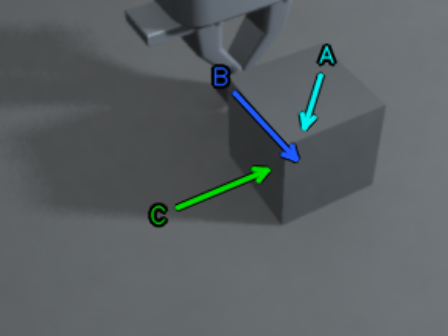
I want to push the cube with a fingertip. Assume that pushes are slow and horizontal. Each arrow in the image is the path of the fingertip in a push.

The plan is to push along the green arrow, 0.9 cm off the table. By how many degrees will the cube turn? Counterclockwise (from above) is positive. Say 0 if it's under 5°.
0
